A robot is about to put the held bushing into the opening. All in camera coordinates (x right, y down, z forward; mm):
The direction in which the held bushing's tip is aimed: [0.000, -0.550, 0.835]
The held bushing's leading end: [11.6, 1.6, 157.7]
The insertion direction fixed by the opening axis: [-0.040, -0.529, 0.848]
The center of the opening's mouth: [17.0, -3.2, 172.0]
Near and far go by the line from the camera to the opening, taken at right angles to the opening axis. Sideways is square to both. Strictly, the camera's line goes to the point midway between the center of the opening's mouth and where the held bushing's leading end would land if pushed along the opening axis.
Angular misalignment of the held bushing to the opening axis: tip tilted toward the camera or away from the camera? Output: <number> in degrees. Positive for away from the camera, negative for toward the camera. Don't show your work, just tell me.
-1
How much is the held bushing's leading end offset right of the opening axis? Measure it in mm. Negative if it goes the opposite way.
-5.0
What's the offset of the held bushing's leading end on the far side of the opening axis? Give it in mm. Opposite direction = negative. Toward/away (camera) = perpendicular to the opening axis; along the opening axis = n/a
-4.8
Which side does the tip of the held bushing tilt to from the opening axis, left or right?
Right
